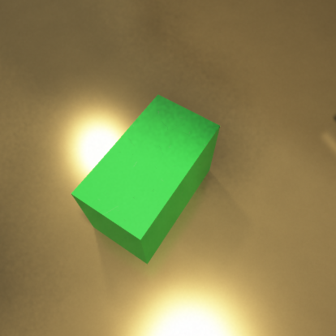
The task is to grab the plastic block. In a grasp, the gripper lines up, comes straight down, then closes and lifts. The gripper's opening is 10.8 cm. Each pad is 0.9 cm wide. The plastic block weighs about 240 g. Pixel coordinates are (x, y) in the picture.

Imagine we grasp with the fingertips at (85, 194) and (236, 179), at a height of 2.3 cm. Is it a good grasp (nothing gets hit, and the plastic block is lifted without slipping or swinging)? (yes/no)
yes
